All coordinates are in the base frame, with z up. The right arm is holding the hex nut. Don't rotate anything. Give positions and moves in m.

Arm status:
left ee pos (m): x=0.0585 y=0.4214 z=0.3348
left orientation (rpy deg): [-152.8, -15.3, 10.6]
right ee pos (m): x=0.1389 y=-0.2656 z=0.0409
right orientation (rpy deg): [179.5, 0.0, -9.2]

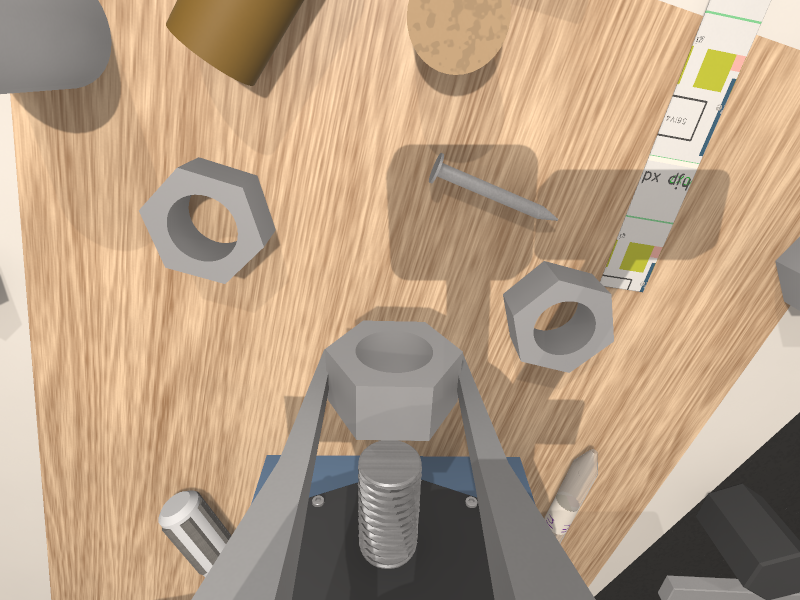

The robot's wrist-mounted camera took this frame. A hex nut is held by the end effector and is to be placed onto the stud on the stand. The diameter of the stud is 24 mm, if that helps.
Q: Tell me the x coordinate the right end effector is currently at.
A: 0.1389
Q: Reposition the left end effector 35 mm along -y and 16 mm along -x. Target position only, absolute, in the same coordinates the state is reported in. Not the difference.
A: x=0.0425 y=0.3864 z=0.3348
